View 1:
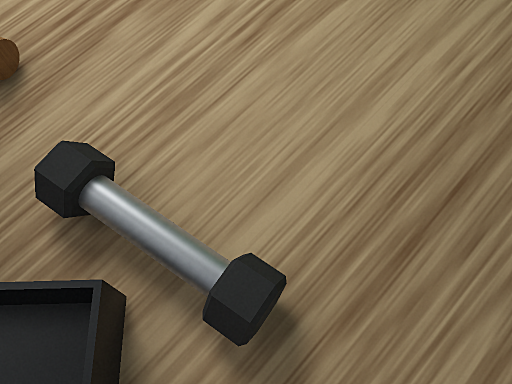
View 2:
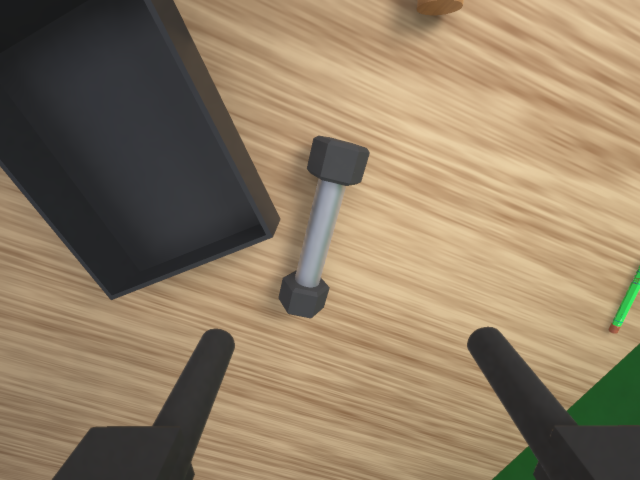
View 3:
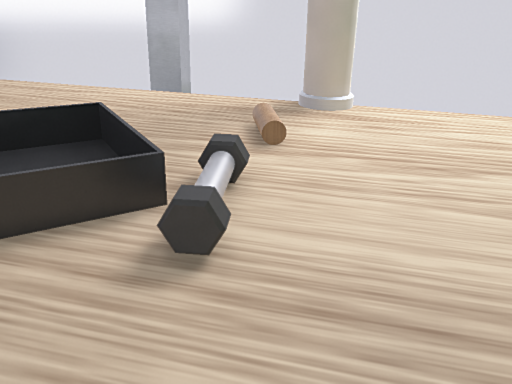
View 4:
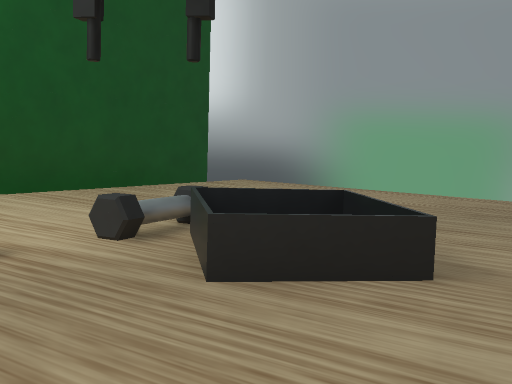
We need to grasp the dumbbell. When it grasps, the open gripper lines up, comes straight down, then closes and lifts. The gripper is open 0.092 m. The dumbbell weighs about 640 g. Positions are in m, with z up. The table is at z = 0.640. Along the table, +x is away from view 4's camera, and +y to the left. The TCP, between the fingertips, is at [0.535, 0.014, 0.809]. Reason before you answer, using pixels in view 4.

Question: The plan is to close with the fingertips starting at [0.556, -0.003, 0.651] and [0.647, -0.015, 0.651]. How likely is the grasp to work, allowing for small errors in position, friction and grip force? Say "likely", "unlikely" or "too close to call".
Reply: Open fingertips: [159, 217] and [182, 207]
Their height above the table: 0.011 m
Way in: a finger hits the dumbbell at [158, 198].
Answer: unlikely
